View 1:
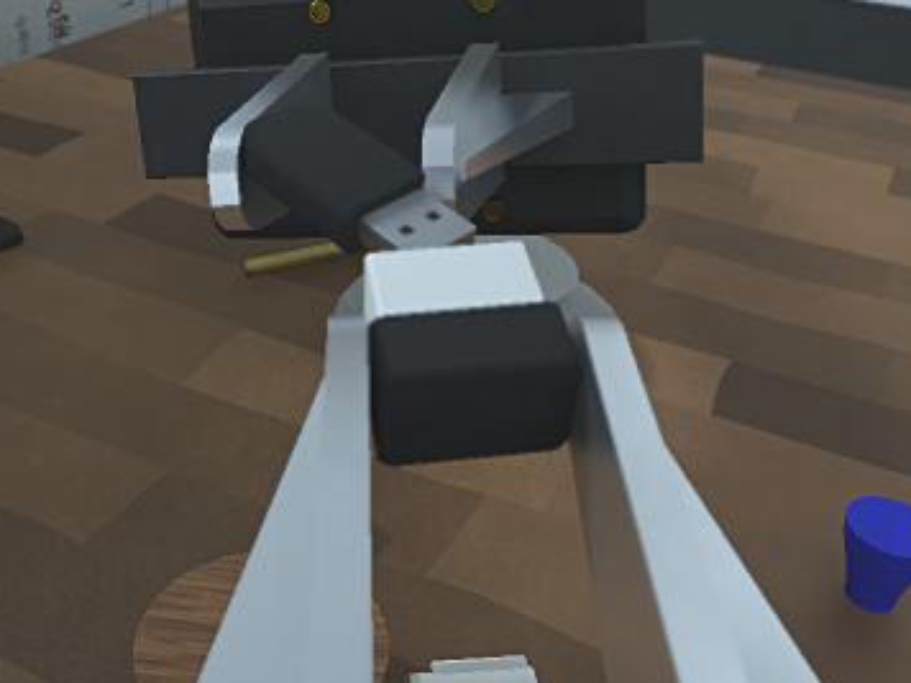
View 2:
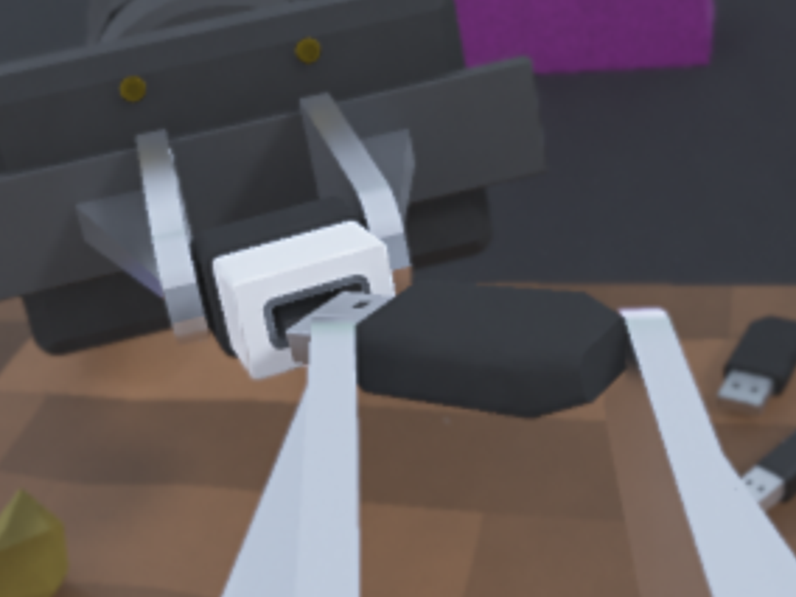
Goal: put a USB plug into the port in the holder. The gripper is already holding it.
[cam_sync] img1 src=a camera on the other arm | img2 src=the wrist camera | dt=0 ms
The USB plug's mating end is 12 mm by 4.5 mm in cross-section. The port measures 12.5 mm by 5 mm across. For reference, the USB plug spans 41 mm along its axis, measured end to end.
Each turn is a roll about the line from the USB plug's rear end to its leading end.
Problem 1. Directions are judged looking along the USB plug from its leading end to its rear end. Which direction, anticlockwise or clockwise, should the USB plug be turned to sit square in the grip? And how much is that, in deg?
Anticlockwise, 18.1 degrees

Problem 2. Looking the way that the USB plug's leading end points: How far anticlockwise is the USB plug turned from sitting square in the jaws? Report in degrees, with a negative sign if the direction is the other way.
+18.1

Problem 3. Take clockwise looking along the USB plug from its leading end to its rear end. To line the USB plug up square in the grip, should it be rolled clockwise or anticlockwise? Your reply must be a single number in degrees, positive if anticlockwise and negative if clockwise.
+18.1
